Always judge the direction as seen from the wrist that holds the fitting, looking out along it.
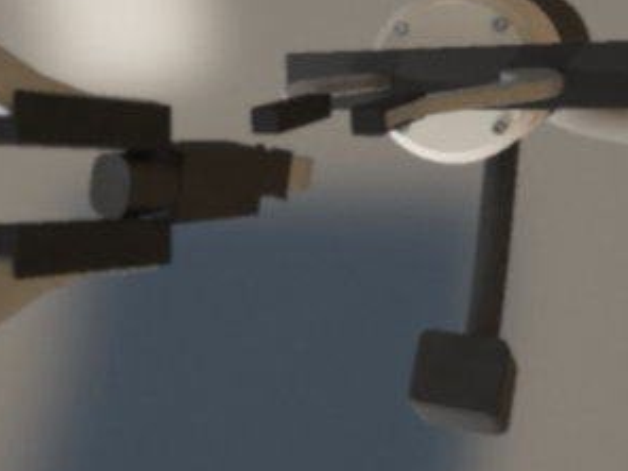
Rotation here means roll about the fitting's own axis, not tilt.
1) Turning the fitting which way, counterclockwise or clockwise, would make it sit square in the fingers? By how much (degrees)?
counterclockwise, 12 deg

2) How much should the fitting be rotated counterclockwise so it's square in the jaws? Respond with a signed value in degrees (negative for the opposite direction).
12
